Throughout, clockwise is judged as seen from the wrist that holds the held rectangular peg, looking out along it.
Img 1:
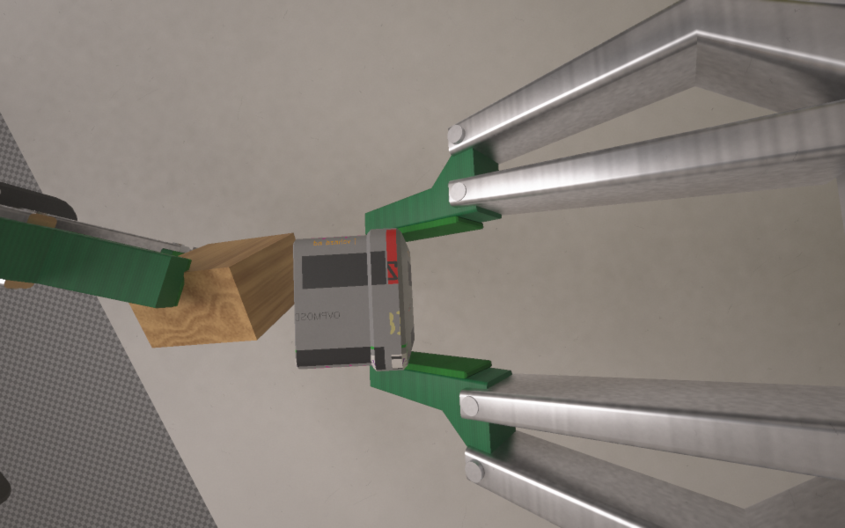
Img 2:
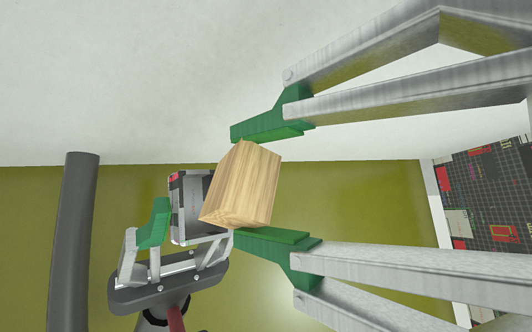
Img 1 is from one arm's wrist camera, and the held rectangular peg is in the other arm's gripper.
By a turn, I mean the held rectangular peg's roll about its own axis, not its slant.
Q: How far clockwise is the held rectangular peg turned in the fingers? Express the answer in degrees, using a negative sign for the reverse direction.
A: 24
